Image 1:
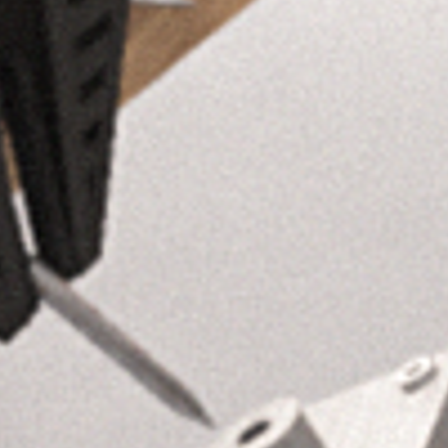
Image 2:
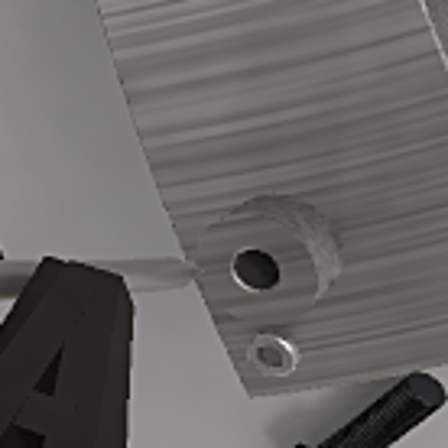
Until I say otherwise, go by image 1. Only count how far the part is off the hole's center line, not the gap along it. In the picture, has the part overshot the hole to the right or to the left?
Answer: It has overshot to the left.
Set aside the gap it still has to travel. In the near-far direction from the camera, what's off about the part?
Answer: It's too near the camera.
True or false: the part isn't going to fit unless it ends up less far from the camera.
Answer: False
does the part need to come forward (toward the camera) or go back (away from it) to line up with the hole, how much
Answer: back, 2.1 mm
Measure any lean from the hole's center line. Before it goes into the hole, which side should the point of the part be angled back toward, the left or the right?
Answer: It should be angled back toward the left.
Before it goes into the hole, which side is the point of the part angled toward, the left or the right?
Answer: It's angled toward the right.
